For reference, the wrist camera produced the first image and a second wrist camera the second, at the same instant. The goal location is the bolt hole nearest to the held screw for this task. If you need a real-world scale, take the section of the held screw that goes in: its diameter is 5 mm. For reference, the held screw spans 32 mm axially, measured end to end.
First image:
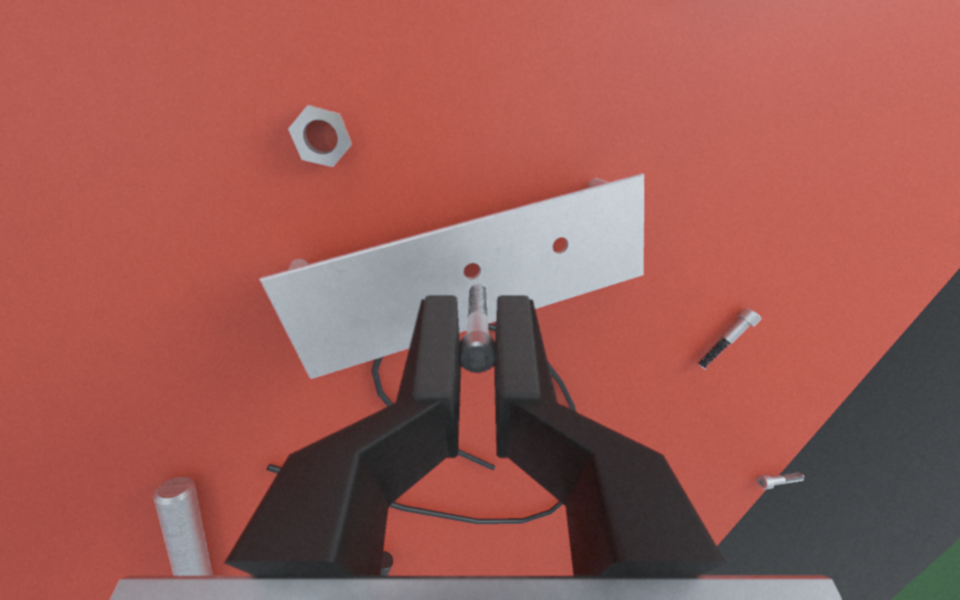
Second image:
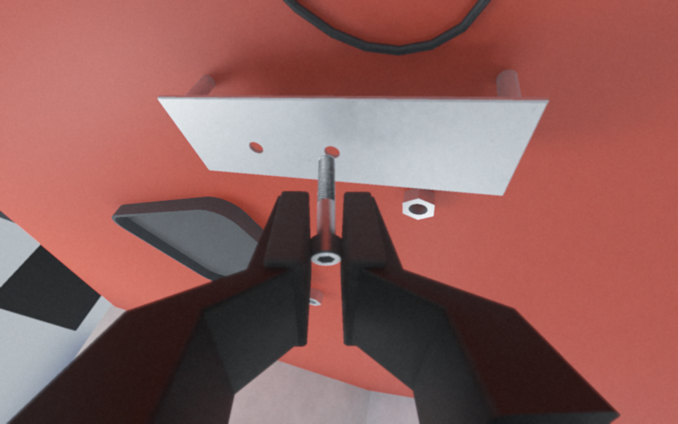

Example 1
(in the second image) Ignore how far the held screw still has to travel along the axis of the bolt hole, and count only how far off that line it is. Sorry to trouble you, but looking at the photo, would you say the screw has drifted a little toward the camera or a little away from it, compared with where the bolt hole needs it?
toward
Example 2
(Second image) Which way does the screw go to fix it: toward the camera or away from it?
Away from the camera, 3 mm.
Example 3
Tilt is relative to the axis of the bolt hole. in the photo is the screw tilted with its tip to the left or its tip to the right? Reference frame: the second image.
left
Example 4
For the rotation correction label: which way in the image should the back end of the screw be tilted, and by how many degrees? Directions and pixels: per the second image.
Left, 14°
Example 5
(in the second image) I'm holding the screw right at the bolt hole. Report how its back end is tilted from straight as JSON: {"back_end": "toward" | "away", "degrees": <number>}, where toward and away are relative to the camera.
{"back_end": "toward", "degrees": 4}
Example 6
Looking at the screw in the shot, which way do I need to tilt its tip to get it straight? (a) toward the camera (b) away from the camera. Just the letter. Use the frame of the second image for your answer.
a
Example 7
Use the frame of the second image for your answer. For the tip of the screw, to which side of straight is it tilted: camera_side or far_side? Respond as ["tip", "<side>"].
["tip", "far_side"]
